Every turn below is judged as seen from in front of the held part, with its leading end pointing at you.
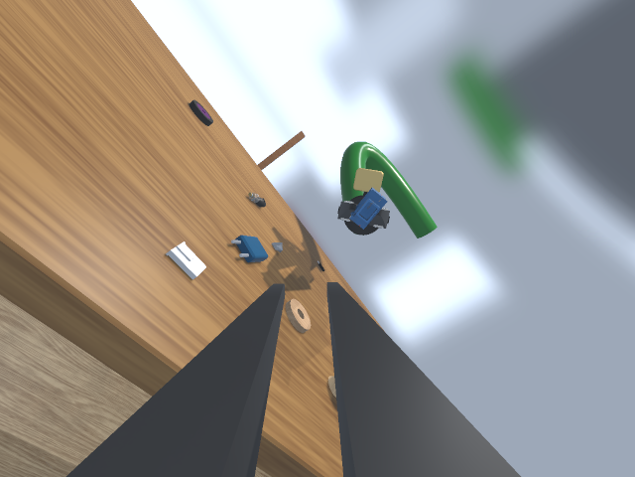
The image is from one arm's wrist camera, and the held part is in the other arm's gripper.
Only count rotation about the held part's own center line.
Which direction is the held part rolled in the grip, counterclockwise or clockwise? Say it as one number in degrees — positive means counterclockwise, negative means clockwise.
-27.2
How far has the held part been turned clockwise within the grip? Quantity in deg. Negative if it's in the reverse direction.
27.2
